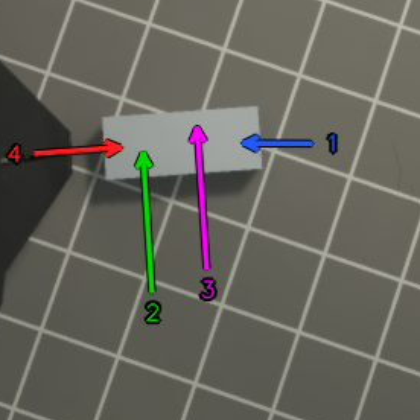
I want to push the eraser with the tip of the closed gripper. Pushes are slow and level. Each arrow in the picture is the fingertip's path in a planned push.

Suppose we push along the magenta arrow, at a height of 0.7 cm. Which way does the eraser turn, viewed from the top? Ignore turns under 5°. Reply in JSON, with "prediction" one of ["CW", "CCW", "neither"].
{"prediction": "CCW"}
